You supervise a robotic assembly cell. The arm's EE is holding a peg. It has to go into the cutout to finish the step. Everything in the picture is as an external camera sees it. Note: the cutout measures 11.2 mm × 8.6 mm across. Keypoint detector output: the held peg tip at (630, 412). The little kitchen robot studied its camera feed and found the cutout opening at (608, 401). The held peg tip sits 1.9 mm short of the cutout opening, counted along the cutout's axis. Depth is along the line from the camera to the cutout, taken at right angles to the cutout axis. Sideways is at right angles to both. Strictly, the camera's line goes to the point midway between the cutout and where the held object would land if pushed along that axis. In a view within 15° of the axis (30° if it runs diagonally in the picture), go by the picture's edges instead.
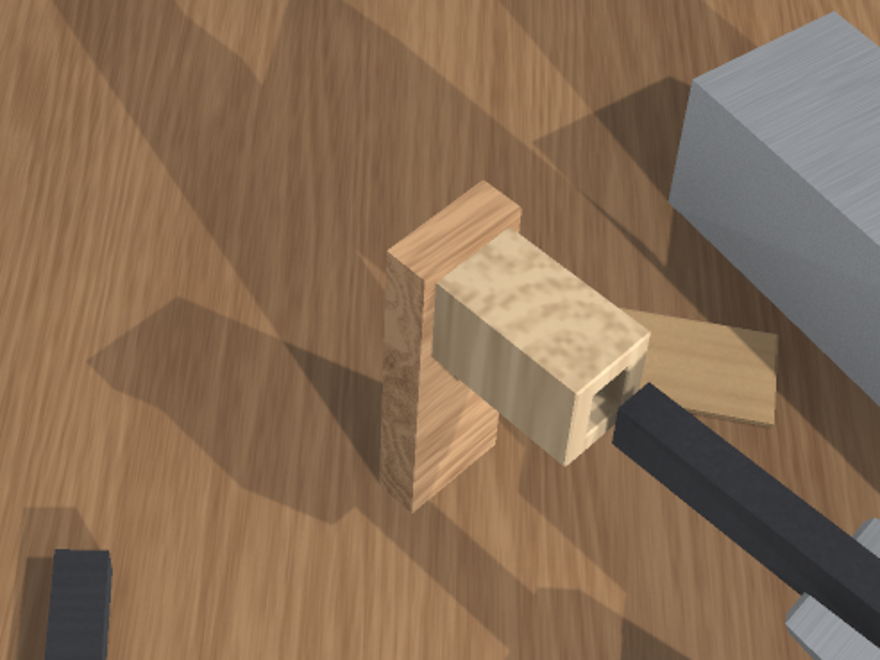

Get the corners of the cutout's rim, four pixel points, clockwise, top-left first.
(594, 395), (629, 365), (621, 406), (587, 436)
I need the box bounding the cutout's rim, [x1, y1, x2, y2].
[587, 365, 629, 436]
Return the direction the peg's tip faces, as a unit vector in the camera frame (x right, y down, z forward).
[-0.64, -0.51, 0.58]
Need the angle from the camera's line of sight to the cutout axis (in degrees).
72
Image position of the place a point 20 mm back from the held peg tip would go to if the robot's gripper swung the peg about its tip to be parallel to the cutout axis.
(730, 491)
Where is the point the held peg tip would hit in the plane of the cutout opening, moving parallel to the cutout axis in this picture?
(621, 405)
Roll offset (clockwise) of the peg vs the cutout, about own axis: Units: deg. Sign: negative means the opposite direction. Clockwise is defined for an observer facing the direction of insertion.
0
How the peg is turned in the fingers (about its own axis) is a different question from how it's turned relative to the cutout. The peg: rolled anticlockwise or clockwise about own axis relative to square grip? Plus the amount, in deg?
23° clockwise
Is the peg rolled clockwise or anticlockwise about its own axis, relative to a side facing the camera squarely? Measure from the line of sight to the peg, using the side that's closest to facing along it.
clockwise
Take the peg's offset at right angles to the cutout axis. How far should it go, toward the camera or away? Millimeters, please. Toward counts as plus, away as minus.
+6.4 mm
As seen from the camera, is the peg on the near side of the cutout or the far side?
far
